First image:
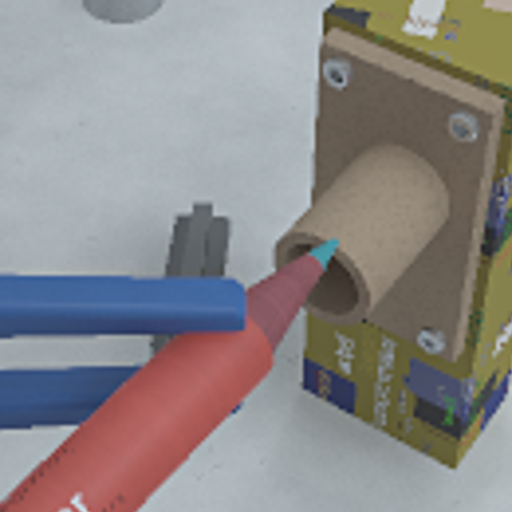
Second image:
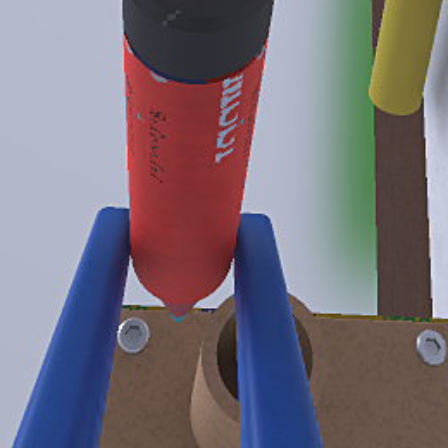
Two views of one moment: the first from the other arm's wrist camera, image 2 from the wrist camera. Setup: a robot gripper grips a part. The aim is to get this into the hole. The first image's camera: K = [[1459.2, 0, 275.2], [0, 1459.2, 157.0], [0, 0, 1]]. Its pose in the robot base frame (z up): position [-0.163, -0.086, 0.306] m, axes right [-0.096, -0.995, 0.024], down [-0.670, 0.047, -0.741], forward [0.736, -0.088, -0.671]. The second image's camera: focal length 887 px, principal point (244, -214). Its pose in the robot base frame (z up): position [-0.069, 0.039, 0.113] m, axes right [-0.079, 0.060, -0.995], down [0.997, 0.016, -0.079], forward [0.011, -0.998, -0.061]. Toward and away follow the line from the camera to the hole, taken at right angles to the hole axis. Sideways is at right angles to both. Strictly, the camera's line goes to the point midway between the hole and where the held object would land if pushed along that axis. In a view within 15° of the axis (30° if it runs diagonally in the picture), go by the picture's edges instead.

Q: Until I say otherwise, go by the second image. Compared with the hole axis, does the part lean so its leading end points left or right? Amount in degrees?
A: right, 1°

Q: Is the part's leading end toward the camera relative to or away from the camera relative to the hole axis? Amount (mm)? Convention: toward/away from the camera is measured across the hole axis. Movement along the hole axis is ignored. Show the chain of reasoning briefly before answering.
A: The second image: leading end at (178, 317), hole at (264, 354)
The first image: leading end at (335, 241), hole at (320, 279)
Let g be the gap along the axis, d the offset away from the second image's camera, and s the offset to the right in the second image
s ≈ -16.8 mm
In the second image it looks -0.5 mm out along the axis: 0.32 g + 0.94 d + 0.13 s = -0.5
In the first image it looks -7.3 mm out along the axis: 0.8 g - 0.12 d + 0.58 s = -7.3
Solving: g = 3.2 mm, d = 0.7 mm
Answer: away, 0.7 mm

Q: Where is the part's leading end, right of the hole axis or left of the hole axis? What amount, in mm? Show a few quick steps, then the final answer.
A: Leading end at (178, 317), hole at (264, 354)
Gap along the axis ≈ 3.2 mm
Pushed straight in, it lands at (177, 323)
Its miss has a component of 92.4 px left
Scale that way ≈ 5.5 px/mm
Offset = 92.4 / 5.5 = 16.8 mm
Answer: left, 16.8 mm

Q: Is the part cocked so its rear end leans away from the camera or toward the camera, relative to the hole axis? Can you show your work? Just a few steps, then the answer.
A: Leading end at (178, 317)
50 mm back along its center line: (185, 197)
If it were straight, that would be at (195, 189)
The difference has a component of 10.9 px toward the camera
At about 6.85 px/mm, that's 10.9 / 6.85 = 1.6 mm
Its rear end leans asin(1.6 / 50) = 2° that way, so its leading end points away from the camera
Answer: toward
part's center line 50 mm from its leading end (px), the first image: (172, 404)
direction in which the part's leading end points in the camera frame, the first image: [0.58, -0.52, 0.63]
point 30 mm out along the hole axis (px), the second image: (286, 289)
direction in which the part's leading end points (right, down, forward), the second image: [-0.07, 0.74, 0.66]
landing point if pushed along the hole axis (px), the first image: (344, 231)
